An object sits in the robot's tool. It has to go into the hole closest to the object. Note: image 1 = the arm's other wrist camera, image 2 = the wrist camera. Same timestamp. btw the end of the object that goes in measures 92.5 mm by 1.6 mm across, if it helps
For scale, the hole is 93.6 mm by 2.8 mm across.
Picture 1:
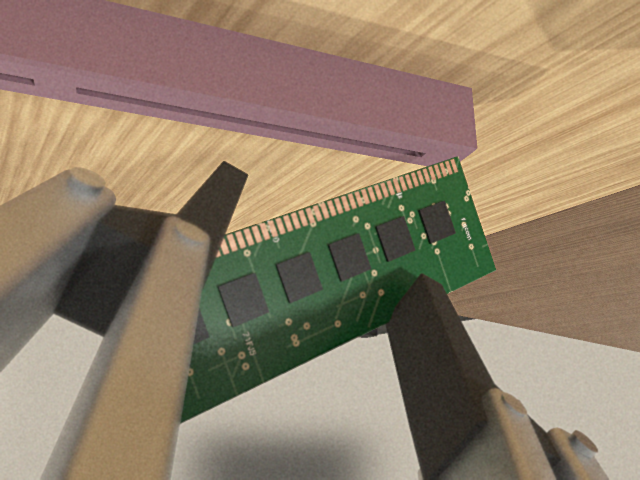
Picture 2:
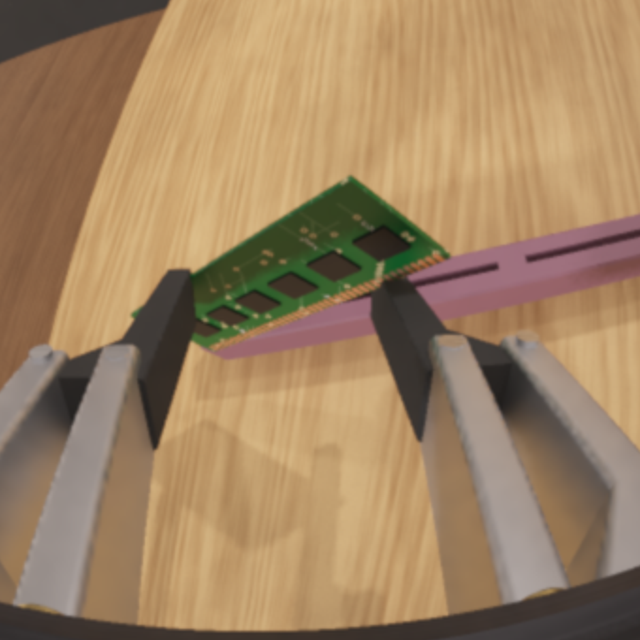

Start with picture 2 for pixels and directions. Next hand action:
Tilt the object's tail end 26° to the right and 10° toward the bottom of the picture, pivoting on its leading end. Turn it 4° anticlockwise, as seen from its tail end. Move the object 8.2 mm to the right and 12.5 mm toward the top of the picture. Then slide it straight in.
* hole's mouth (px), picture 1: x=267, y=126
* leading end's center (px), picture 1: x=313, y=204
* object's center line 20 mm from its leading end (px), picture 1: x=341, y=284
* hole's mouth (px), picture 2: x=357, y=296
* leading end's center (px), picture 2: x=307, y=313
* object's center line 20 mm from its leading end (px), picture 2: x=250, y=285
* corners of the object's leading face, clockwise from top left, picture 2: x=219, y=346, x=442, y=256, x=442, y=262, x=218, y=350
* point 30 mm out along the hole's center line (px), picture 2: x=329, y=261
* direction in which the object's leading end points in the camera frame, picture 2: [0.75, 0.40, 0.53]
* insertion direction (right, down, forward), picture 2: [0.39, 0.34, 0.86]
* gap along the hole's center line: 25.6 mm
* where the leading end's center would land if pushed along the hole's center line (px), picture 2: x=334, y=335
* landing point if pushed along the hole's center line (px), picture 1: x=315, y=109
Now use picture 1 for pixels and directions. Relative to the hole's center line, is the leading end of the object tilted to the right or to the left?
left
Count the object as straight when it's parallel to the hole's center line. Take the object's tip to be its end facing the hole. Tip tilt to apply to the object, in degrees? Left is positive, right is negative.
-21°
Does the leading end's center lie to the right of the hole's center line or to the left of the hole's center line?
right
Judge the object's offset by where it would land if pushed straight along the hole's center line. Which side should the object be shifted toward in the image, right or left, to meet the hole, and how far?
Left, 12.0 mm
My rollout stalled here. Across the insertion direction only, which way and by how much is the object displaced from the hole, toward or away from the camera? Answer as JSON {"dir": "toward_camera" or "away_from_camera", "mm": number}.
{"dir": "toward_camera", "mm": 8.9}
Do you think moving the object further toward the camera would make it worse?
Yes
